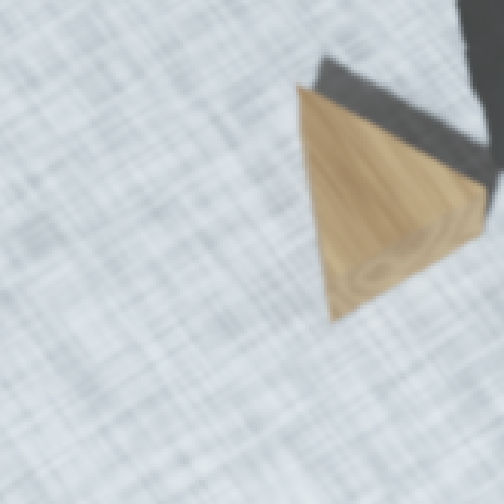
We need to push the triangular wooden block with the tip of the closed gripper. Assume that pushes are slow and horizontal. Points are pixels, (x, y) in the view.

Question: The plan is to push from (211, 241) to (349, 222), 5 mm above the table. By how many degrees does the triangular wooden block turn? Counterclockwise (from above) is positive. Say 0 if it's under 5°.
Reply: 0
